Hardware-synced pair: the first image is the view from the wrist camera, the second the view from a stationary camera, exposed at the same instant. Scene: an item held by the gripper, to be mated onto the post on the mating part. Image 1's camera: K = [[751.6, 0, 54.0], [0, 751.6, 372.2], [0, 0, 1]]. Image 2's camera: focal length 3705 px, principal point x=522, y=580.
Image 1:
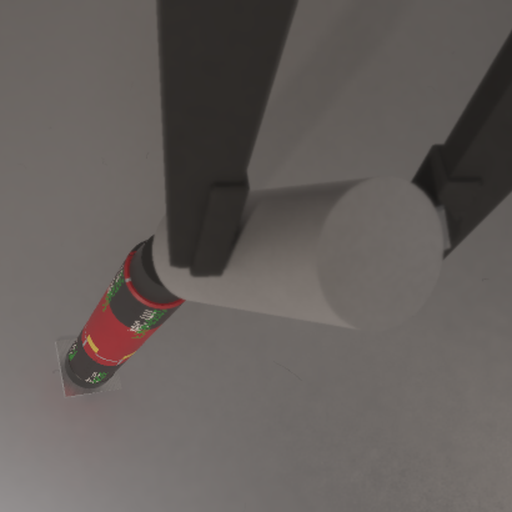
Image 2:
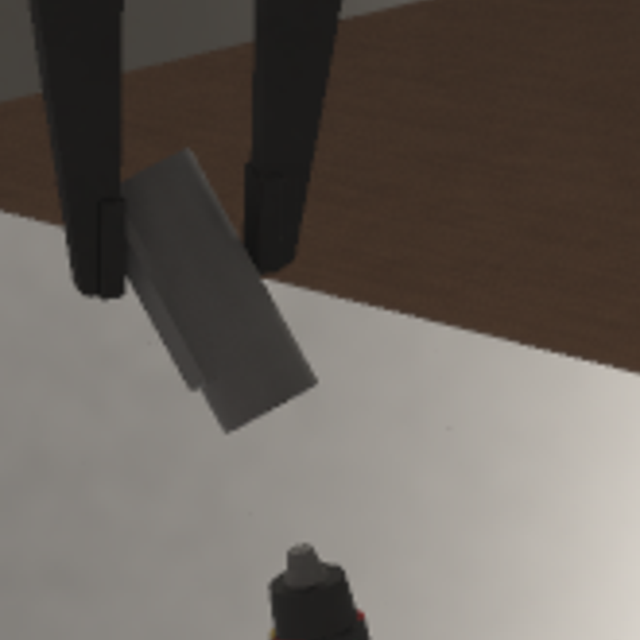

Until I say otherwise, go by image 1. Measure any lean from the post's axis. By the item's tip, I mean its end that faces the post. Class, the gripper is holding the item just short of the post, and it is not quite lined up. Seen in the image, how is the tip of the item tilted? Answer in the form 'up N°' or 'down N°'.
up 21°
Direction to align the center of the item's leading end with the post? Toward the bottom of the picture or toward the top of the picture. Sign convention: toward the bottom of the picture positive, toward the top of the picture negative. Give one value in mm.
-9.0
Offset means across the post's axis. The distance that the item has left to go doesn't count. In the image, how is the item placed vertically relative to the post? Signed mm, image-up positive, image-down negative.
-9.0 mm
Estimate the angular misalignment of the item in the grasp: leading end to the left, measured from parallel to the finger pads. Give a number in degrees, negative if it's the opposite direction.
+18
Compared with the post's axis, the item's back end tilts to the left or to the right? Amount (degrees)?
Right, 11 degrees
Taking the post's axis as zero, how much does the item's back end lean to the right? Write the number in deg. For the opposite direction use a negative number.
+11
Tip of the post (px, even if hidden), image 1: x=178, y=249
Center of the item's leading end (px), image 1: x=199, y=249
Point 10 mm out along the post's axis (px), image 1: x=193, y=231
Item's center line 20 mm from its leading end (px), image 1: x=260, y=251
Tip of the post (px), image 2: x=300, y=548
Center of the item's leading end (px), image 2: x=272, y=409
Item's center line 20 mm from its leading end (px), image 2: x=216, y=308
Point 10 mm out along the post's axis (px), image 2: x=288, y=496
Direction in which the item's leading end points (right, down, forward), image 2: [0.48, 0.87, 0.09]
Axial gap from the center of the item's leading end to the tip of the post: 23.0 mm
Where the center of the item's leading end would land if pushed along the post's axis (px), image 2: x=298, y=529
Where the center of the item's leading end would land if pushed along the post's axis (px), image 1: x=165, y=289
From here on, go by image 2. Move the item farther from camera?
No
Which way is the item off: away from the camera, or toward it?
away
